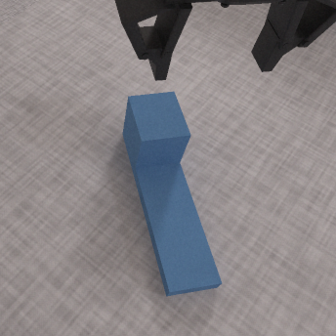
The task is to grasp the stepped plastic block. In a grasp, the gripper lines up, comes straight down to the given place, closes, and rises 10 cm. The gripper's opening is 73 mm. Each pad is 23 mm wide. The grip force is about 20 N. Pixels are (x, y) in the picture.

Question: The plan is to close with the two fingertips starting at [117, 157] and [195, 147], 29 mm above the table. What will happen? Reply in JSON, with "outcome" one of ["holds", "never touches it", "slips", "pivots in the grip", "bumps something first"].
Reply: {"outcome": "holds"}
